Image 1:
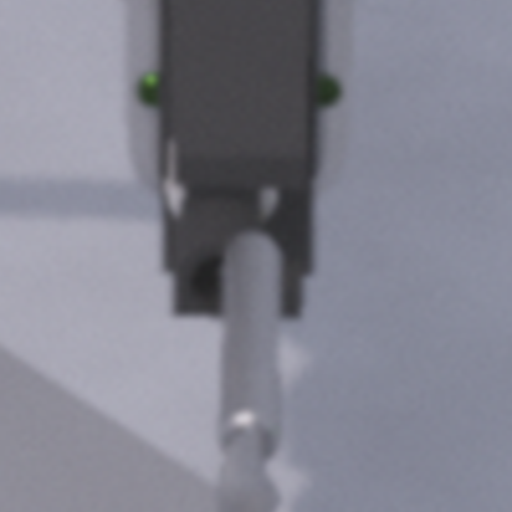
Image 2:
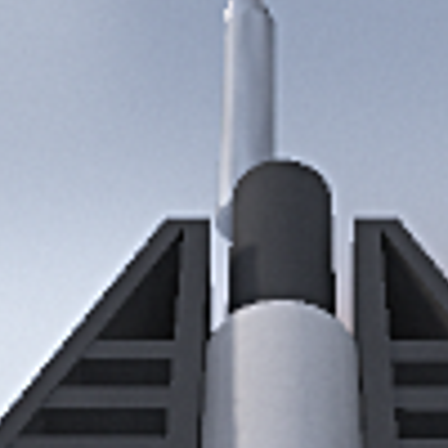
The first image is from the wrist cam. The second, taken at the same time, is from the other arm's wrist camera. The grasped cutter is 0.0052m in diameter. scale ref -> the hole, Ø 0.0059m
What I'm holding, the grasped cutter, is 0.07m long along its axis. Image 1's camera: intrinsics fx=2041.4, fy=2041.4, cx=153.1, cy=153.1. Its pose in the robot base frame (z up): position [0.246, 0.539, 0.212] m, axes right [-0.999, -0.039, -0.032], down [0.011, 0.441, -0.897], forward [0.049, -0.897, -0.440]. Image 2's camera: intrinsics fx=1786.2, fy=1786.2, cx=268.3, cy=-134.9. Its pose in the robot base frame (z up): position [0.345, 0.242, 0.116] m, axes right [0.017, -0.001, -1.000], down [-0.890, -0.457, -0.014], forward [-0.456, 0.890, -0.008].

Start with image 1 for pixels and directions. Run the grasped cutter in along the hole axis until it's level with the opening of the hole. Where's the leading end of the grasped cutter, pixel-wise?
(251, 253)
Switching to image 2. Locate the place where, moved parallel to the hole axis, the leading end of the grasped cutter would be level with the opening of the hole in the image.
(244, 227)
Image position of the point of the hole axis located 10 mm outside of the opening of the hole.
(281, 132)
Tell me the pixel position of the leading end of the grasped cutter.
(244, 226)
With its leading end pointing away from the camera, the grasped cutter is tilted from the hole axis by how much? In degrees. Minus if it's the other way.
1
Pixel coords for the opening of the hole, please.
(281, 200)
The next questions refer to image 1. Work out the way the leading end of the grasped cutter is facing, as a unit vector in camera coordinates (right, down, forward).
[0.05, -0.45, 0.89]
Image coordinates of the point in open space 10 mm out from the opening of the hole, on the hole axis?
(219, 336)
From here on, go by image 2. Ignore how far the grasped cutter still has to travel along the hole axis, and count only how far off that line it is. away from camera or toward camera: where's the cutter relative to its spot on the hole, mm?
away from camera, 3 mm
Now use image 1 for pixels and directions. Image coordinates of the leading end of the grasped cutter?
(251, 254)
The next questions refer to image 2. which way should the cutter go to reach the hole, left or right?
right
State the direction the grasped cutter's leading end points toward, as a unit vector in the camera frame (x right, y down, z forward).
[-0.01, 0.46, -0.89]
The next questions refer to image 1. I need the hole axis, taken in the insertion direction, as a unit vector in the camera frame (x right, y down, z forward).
[0.04, -0.45, 0.89]
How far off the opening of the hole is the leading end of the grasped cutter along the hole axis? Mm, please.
0 mm
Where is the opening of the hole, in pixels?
(220, 281)
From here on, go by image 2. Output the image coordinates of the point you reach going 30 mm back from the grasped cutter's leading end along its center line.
(250, 37)
